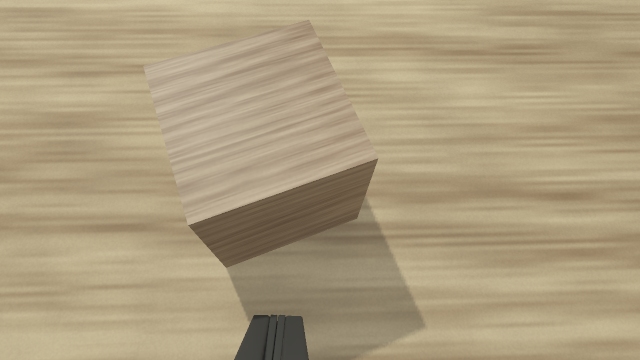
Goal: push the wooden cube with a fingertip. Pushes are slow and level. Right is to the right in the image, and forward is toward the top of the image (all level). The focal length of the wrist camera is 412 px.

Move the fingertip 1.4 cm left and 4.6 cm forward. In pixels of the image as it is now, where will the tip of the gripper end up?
(242, 188)

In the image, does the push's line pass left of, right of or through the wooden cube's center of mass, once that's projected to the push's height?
Left of it

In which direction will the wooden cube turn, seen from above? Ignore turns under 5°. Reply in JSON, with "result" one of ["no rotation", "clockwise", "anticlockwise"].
{"result": "clockwise"}
